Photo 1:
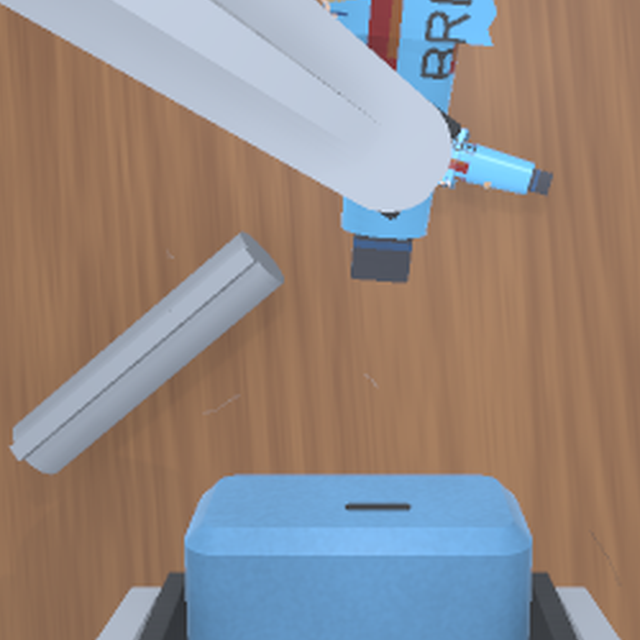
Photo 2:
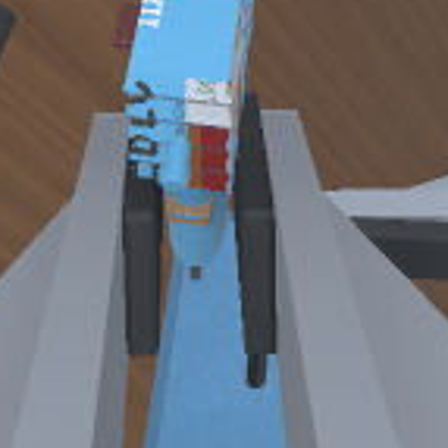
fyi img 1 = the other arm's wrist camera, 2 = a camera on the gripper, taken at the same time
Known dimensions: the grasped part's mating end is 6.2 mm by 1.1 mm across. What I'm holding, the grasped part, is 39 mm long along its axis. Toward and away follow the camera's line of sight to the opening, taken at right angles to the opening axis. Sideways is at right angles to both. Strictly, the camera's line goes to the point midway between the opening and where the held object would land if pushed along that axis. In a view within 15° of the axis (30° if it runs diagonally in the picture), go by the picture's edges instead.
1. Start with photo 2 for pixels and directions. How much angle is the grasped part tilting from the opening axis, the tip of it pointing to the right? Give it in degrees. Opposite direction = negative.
-12
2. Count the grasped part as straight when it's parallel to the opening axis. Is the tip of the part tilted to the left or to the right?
The tip is tilted to the left.
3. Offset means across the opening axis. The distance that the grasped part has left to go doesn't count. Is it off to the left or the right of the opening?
left
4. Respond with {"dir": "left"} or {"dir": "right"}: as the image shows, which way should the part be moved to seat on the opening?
{"dir": "right"}
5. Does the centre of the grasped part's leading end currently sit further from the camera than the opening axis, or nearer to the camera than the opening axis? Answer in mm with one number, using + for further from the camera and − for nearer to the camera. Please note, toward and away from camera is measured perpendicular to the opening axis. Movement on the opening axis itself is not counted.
1
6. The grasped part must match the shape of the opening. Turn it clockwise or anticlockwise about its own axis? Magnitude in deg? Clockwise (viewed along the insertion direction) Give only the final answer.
clockwise, 1 degree
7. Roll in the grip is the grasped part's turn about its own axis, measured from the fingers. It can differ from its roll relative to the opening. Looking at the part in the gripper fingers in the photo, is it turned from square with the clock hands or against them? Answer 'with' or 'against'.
with
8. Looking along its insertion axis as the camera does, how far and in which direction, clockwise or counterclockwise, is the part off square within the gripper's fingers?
It's 9° clockwise off square in the fingers.
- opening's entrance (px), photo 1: [378, 506]
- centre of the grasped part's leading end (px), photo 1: [379, 279]
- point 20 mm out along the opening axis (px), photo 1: [378, 330]
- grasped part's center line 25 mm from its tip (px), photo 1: [403, 39]
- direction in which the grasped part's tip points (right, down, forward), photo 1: [-0.09, 0.93, 0.37]
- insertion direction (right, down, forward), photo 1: [0.00, 0.98, 0.19]
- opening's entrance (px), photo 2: [258, 352]
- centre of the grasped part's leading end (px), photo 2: [199, 250]
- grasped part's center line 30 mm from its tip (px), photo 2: [194, 62]
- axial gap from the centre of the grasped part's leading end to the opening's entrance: 25 mm
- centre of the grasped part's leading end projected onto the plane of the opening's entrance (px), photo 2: [247, 350]
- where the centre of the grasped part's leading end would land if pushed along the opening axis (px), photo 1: [378, 502]
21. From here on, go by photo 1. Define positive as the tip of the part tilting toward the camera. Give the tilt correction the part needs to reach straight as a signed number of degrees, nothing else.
10
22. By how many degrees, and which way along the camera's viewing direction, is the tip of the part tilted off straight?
10° away from the camera
